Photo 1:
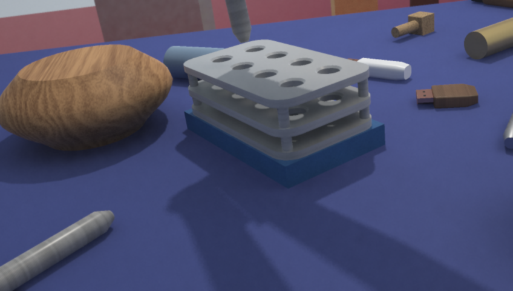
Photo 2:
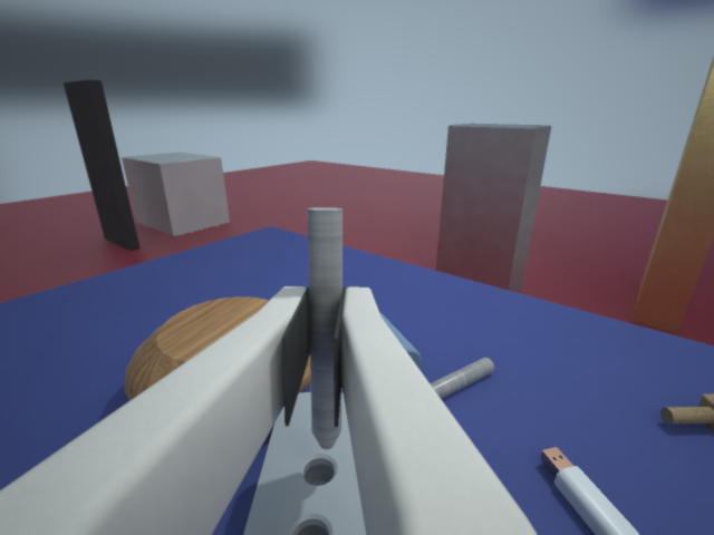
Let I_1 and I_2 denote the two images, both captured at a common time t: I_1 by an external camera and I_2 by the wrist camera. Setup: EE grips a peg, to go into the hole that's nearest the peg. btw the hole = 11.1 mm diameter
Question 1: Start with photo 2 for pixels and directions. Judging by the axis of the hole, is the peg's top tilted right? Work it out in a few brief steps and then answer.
Leading end at (326, 444)
50 mm back along its center line: (325, 303)
If it were straight, that would be at (321, 315)
The difference has a component of 5.0 px right
At about 3.37 px/mm, that's 5.0 / 3.37 = 1.5 mm
Its top leans asin(1.5 / 50) = 2° that way, so its leading end points left
Final answer: yes
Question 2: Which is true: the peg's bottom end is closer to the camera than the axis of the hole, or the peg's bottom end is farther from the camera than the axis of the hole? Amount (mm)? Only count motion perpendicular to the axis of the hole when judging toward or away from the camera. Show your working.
Photo 2: leading end at (326, 444), hole at (318, 469)
Photo 1: leading end at (244, 41), hole at (242, 65)
Let g be the gap along the axis, d the offset away from photo 2's camera, and s the offset to the right in photo 2
s ≈ 3.1 mm
In photo 2 it looks 7.0 mm out along the axis: 0.64 g + 0.77 d - 0.01 s = 7.0
In photo 1 it looks 12.1 mm out along the axis: 0.96 g + 0.23 d + 0.17 s = 12.1
Solving: g = 12.3 mm, d = -1.1 mm
Final answer: 1.1 mm closer
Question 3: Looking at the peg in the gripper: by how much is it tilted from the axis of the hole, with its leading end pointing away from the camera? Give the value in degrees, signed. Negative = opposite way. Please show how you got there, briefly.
If it were straight, the peg would be seen about 43° from end-on
It's seen about 53° from end-on
Its top leans 53 - 43 = 10° farther from the camera, so its leading end points closer to the camera
Final answer: -10
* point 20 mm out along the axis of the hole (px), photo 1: (236, 28)
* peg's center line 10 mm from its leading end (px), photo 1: (240, 23)
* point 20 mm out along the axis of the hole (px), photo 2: (316, 426)
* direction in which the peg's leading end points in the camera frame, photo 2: [-0.01, 0.98, 0.22]
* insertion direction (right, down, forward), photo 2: [0.00, 0.92, 0.39]
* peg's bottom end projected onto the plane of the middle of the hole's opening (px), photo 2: (328, 471)
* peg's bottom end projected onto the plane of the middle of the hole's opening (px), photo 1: (247, 64)
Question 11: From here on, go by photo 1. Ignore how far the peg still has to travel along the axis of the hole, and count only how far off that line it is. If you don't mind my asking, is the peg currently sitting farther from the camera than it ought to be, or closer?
farther
